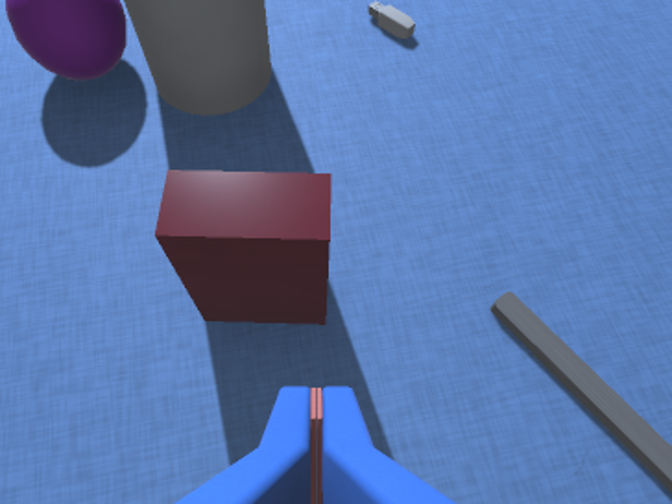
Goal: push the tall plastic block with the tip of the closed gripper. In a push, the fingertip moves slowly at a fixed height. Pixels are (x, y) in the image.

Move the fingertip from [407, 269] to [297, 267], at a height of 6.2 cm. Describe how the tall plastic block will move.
It slides, and turns clockwise by about 15° (seen from above).
